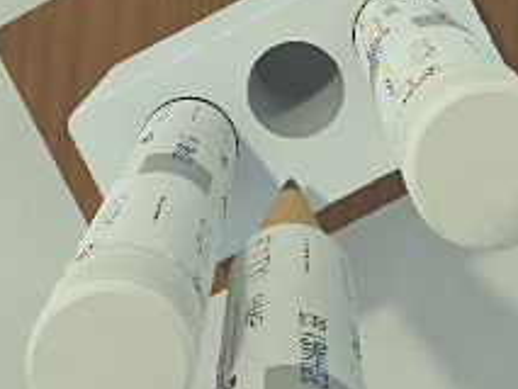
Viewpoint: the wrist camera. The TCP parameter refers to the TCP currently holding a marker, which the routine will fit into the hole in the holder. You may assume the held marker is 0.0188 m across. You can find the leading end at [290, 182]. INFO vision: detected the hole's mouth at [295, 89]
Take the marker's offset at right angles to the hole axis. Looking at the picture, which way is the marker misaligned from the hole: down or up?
Down
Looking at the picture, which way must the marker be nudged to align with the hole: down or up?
Up
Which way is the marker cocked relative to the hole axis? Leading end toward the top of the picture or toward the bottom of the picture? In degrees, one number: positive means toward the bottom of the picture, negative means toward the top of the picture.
-6
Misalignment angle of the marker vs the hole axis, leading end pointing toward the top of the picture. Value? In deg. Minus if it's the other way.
6
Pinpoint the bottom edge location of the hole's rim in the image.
[295, 138]
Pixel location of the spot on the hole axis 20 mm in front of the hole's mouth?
[296, 115]
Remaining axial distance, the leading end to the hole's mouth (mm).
Unclear from nearly end-on: probably 0 to 14 mm. A side view would help.
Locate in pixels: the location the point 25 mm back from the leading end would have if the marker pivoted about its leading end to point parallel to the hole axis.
[291, 232]
